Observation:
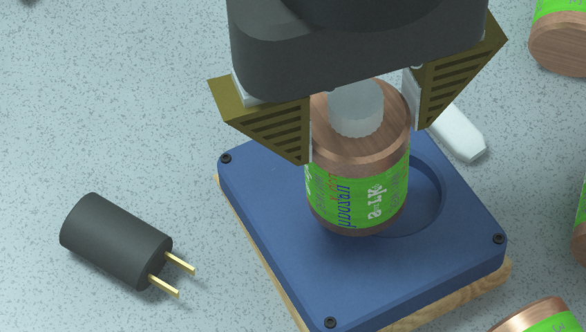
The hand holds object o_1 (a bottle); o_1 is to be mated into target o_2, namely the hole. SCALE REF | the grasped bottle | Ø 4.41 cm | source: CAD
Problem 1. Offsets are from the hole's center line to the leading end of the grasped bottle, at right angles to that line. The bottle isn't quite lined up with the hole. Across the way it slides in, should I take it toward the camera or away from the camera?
away
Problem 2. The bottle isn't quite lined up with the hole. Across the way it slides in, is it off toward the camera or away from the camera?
toward
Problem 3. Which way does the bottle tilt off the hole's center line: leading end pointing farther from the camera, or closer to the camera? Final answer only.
Farther
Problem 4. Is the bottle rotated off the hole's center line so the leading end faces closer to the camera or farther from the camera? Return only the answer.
Farther
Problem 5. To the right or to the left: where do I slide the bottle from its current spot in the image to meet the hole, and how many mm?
To the right, 14 mm
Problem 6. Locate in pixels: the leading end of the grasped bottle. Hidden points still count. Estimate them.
(356, 195)
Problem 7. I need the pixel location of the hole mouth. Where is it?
(389, 190)
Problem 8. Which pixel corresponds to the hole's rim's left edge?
(336, 188)
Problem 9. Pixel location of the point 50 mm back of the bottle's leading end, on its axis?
(355, 129)
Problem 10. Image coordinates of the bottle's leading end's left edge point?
(311, 194)
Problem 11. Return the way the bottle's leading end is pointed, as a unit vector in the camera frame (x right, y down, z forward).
[0.05, 0.55, 0.83]
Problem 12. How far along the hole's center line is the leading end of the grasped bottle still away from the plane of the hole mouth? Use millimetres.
10 mm
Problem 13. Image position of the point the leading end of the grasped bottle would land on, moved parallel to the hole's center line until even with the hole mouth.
(356, 208)
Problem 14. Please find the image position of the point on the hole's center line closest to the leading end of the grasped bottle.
(389, 176)
